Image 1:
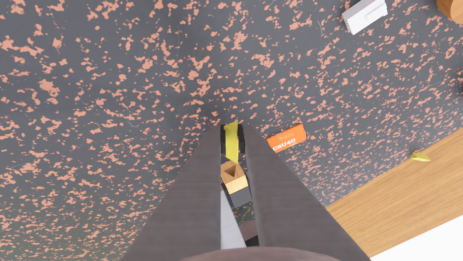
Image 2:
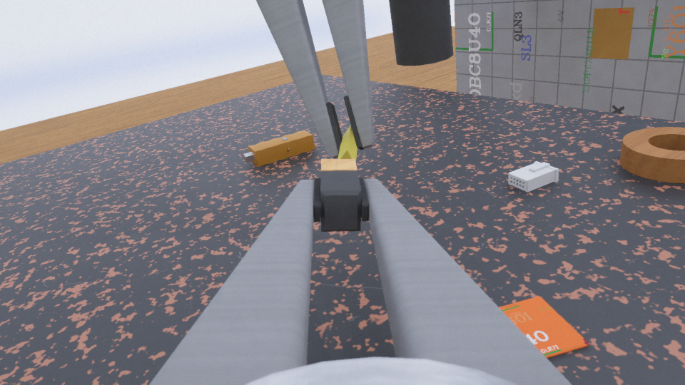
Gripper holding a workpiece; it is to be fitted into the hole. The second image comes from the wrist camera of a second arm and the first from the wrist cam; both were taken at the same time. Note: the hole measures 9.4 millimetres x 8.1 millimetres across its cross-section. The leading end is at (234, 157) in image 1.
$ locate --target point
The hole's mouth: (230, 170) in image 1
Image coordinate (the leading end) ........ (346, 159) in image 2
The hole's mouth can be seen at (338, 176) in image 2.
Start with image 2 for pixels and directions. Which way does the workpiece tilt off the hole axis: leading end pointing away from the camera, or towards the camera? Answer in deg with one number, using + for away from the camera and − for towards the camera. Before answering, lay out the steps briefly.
Leading end at (346, 159)
30 mm back along its center line: (350, 133)
If it were straight, that would be at (343, 140)
The difference has a component of 6.7 px towards the camera
At about 2.06 px/mm, that's 6.7 / 2.06 = 3.3 mm
Its back end leans asin(3.3 / 30) = 6° that way, so its leading end points away from the camera
Answer: 6
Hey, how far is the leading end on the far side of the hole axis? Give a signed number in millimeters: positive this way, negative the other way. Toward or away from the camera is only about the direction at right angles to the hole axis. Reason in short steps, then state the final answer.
Image 2: leading end at (346, 159), hole at (338, 176)
Image 1: leading end at (234, 157), hole at (230, 170)
Let g be the gap along the axis, d the offset away from image 2's camera, and s the offset to the right in image 2
s ≈ 4.1 mm
In image 2 it looks 6.7 mm out along the axis: 0.34 g - 0.94 d + 0.03 s = 6.7
In image 1 it looks 6.5 mm out along the axis: 0.56 g + 0.83 d + 0.02 s = 6.5
Solving: g = 14.2 mm, d = -1.9 mm
Answer: -1.9
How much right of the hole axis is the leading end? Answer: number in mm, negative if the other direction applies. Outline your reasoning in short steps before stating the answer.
Leading end at (346, 159), hole at (338, 176)
Gap along the axis ≈ 14.2 mm
Pushed straight in, it lands at (348, 171)
Its miss has a component of 10.5 px right
Scale that way ≈ 2.6 px/mm
Offset = 10.5 / 2.6 = 4.0 mm
Answer: 4.0
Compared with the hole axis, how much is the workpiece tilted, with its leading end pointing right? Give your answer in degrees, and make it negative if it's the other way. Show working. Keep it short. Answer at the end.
Leading end at (346, 159)
30 mm back along its center line: (350, 133)
If it were straight, that would be at (343, 140)
The difference has a component of 7.6 px right
At about 2.12 px/mm, that's 7.6 / 2.12 = 3.6 mm
Its back end leans asin(3.6 / 30) = 7° that way, so its leading end points left
Answer: -7
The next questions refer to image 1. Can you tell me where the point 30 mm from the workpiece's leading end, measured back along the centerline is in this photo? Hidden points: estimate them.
(232, 126)
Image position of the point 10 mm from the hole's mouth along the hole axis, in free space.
(227, 161)
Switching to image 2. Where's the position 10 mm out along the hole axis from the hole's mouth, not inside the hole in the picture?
(337, 168)
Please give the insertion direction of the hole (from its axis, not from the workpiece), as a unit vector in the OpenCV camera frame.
[0.03, 0.37, -0.93]
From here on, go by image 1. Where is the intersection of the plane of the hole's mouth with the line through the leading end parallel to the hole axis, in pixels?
(238, 170)
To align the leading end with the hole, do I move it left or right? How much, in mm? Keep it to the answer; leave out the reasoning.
left, 4.1 mm
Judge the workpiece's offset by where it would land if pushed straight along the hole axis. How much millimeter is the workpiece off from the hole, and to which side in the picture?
4.1 mm to the right
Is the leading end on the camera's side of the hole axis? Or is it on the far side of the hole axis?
camera's side
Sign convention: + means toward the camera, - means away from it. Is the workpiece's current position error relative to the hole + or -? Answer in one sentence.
The error is +.
